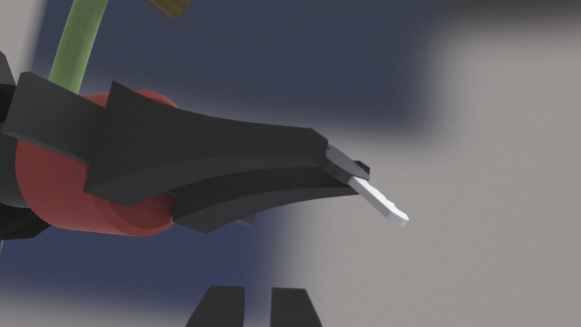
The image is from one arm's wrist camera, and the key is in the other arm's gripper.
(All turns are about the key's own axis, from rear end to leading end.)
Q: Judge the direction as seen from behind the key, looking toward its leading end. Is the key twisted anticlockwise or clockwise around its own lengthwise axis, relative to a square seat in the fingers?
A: clockwise

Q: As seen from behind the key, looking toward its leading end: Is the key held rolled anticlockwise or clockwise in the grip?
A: clockwise
